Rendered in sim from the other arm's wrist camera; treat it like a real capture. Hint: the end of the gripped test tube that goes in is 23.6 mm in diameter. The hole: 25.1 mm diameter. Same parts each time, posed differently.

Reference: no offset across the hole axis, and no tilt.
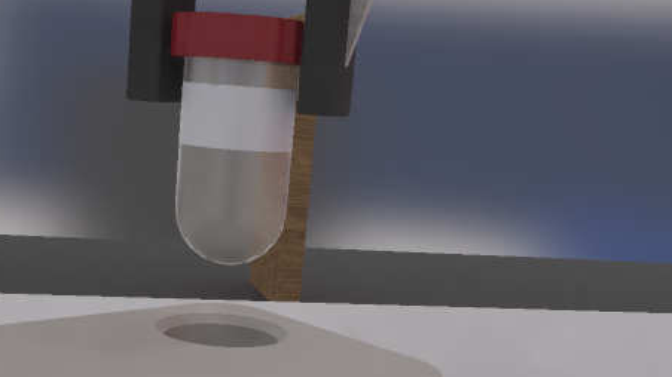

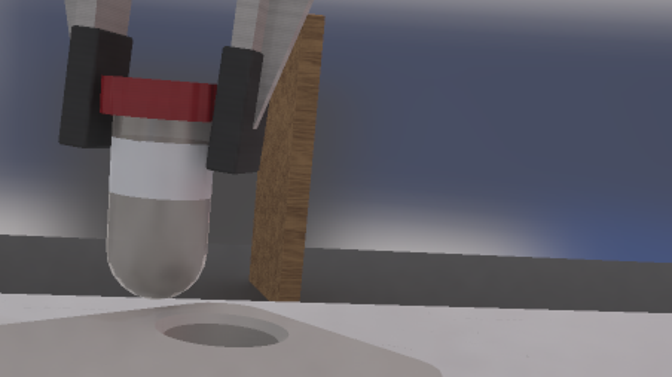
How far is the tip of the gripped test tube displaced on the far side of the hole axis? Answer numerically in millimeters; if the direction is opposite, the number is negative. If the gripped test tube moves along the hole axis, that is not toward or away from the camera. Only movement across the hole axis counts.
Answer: 20.8
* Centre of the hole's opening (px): (221, 329)
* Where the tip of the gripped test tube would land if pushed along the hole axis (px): (153, 303)
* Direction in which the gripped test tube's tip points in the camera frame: [-0.08, 0.98, 0.19]
